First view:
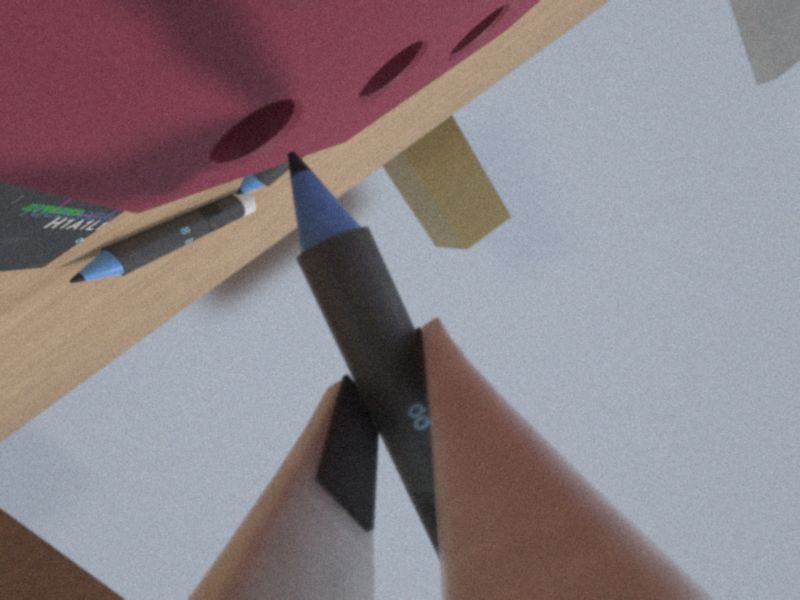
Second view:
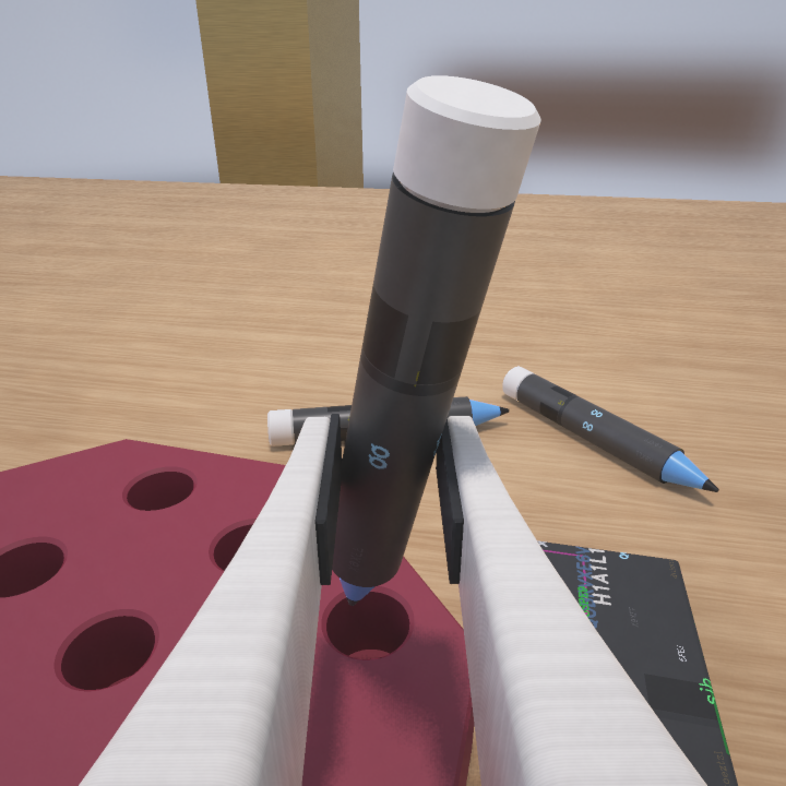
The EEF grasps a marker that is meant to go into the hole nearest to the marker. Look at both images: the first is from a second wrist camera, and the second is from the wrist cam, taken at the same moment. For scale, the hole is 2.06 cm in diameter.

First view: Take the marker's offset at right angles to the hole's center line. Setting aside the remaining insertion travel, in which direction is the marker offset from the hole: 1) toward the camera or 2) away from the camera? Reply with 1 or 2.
1
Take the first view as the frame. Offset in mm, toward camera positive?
0.8 mm
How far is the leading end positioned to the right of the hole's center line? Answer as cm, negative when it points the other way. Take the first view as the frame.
+0.36
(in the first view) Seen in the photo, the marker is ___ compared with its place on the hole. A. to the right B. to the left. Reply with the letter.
A
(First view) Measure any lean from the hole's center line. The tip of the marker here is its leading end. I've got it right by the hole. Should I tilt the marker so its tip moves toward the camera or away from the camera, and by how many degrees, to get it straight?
Tip toward the camera, 10°
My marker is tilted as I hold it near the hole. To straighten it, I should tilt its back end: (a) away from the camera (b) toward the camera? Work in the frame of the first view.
a
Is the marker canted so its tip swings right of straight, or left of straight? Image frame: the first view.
Right
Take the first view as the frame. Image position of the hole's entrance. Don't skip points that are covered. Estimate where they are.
(257, 137)
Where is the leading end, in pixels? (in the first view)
(291, 153)
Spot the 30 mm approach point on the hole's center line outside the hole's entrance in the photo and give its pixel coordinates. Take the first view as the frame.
(346, 255)
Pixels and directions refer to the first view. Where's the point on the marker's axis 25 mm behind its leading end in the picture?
(342, 262)
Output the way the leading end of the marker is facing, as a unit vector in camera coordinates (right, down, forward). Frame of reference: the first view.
[-0.41, -0.91, -0.07]
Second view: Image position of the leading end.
(352, 602)
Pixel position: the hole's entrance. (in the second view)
(367, 620)
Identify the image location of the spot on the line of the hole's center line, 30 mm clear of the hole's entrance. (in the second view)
(364, 526)
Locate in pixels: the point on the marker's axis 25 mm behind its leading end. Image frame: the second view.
(367, 541)
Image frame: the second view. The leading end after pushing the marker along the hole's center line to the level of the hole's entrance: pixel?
(353, 620)
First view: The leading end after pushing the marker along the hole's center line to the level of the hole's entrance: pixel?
(271, 125)
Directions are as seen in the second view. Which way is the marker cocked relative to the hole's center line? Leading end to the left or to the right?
left
